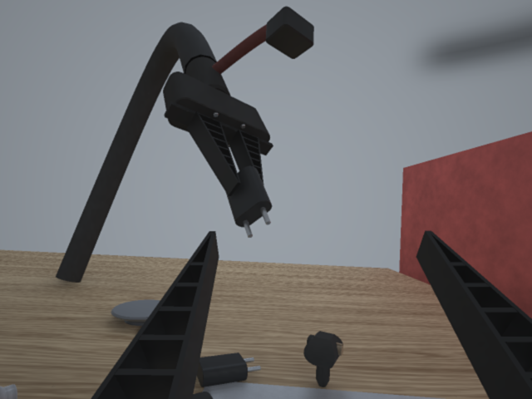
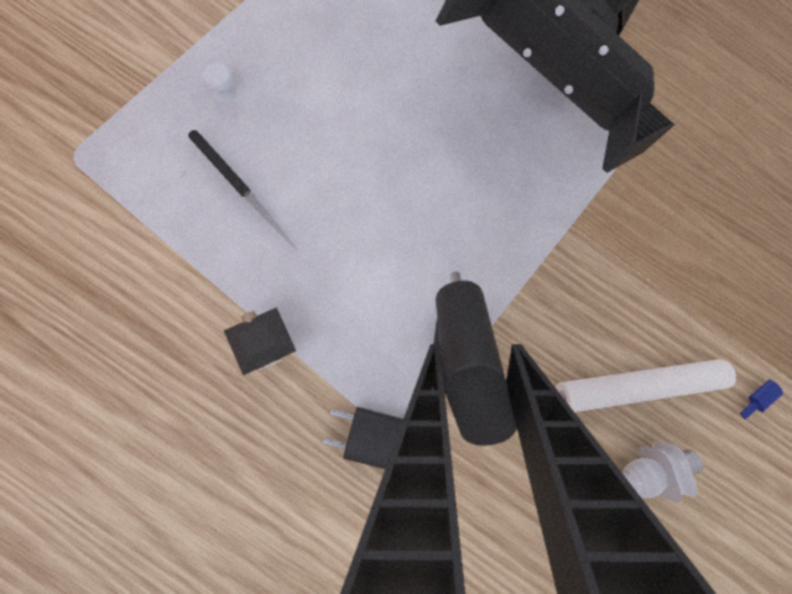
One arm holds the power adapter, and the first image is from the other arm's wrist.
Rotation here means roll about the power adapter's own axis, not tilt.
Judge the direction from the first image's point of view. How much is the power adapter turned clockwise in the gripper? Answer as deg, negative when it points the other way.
17.1
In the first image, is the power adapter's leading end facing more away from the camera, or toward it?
toward
